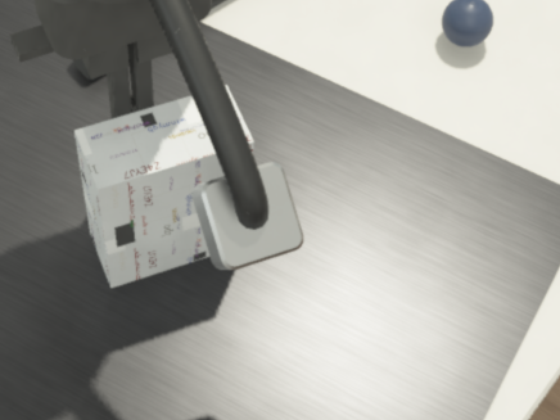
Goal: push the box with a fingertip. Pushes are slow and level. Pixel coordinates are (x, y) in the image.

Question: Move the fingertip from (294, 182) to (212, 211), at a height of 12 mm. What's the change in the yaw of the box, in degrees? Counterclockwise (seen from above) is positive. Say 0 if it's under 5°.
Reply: 0
